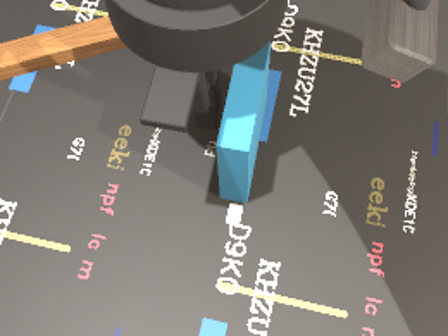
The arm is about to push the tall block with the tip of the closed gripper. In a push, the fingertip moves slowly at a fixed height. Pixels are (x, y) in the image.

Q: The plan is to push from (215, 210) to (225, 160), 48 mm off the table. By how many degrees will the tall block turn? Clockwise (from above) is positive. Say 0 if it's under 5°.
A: 0
